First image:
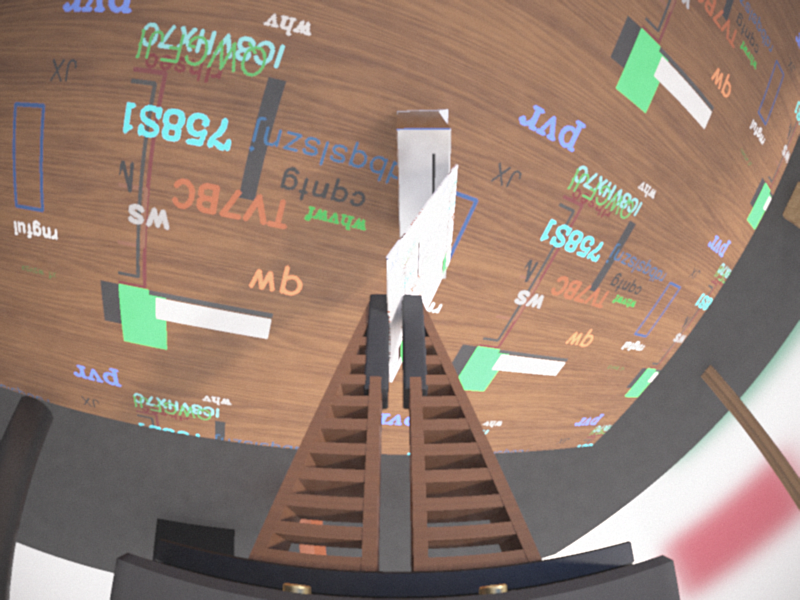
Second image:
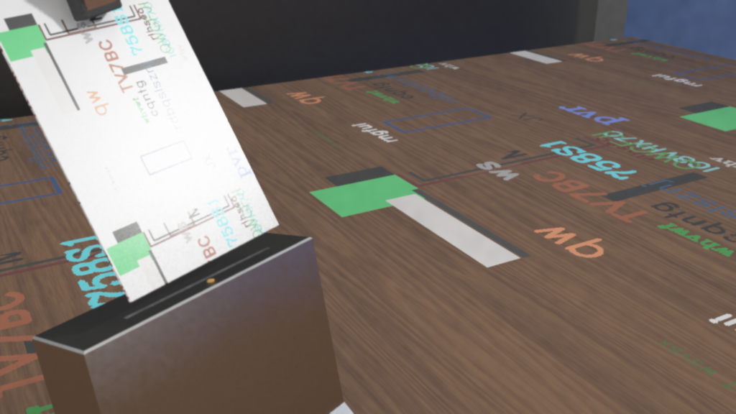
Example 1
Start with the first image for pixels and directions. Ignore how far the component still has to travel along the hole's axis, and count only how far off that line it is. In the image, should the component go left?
Yes
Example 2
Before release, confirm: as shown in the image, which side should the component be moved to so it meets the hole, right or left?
Left
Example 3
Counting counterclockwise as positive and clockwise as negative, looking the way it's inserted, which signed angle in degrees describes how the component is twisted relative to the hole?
-2°
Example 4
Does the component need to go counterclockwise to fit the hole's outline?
Yes
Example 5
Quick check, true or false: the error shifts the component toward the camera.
False
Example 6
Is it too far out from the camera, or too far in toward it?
Too far out from the camera, 4.7 mm.
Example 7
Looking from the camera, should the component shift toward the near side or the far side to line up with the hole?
Near side
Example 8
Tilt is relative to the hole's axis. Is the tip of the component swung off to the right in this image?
Yes.
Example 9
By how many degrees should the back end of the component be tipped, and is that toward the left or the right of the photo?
20°, toward the right.
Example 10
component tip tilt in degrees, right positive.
20
